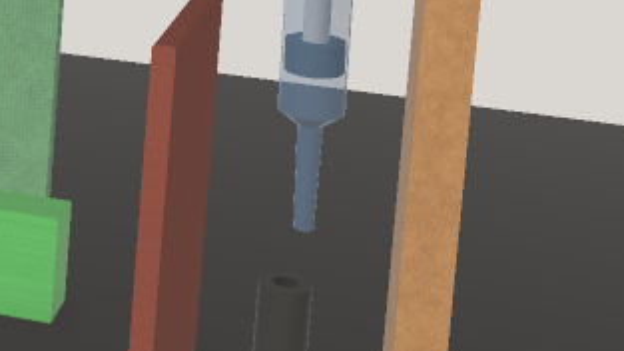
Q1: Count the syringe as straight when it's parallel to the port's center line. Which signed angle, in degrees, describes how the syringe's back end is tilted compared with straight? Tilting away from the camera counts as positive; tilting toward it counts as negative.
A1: -3°
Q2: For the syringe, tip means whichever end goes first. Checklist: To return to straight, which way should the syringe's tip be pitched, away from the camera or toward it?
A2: The tip should be pitched 3° toward the camera.
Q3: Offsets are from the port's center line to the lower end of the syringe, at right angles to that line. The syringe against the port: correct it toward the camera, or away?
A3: toward the camera
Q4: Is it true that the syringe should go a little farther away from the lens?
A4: No
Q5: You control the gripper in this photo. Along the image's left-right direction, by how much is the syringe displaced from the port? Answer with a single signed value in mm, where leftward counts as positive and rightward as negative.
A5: -3 mm
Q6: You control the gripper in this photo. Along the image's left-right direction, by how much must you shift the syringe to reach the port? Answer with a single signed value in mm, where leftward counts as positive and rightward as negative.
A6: +3 mm
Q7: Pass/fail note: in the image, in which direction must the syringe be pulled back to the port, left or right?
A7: Left
